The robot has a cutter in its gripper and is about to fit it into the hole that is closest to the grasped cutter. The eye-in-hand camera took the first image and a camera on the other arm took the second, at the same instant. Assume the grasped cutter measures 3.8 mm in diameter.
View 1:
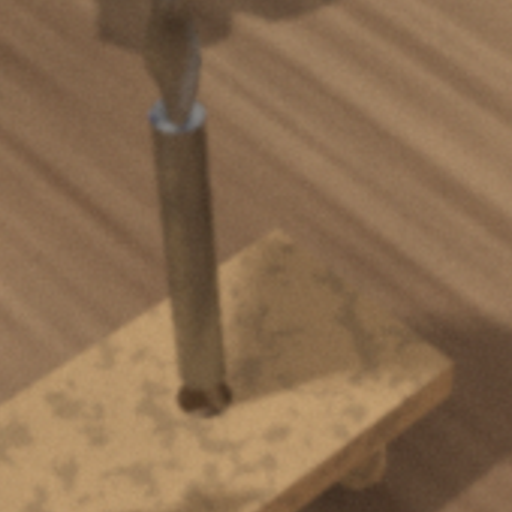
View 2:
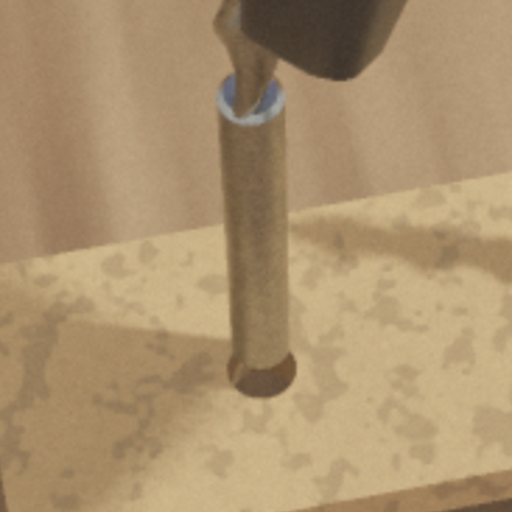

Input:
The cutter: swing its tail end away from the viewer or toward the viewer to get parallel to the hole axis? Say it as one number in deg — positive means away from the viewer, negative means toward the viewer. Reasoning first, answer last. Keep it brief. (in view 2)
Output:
If it were straight, the cutter would be seen about 31° from end-on
It's seen about 31° from end-on
Its tail end leans 31 - 31 = 0°
=> 0
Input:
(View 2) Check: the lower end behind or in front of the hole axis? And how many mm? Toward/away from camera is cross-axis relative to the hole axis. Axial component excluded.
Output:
0.0 mm
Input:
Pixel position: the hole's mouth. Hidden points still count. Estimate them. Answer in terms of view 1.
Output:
(204, 397)
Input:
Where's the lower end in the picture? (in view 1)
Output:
(202, 375)
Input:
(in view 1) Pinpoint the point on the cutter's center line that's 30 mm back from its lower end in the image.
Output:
(172, 64)
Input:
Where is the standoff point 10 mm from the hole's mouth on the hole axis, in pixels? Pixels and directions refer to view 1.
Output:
(196, 312)
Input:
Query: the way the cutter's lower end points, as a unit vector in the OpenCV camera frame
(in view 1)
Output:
[-0.04, 0.59, 0.81]
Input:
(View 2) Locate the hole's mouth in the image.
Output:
(261, 368)
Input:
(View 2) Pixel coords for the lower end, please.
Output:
(260, 346)
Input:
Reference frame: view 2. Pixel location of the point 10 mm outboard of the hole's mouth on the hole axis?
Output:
(258, 284)
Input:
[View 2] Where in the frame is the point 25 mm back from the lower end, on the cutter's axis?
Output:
(251, 109)
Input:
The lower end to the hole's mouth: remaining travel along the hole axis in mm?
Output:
2.8 mm
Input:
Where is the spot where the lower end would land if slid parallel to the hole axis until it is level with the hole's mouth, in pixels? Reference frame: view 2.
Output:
(261, 368)
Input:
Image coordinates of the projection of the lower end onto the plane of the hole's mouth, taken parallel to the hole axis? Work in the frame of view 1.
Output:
(204, 397)
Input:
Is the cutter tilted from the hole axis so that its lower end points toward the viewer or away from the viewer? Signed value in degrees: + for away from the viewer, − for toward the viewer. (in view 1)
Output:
0
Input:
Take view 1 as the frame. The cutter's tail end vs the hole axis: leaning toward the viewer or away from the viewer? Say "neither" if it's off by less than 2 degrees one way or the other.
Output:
neither
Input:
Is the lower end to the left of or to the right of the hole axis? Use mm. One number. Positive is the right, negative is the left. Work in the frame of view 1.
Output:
0.0
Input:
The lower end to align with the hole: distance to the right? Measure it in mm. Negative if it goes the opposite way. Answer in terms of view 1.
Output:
0.0
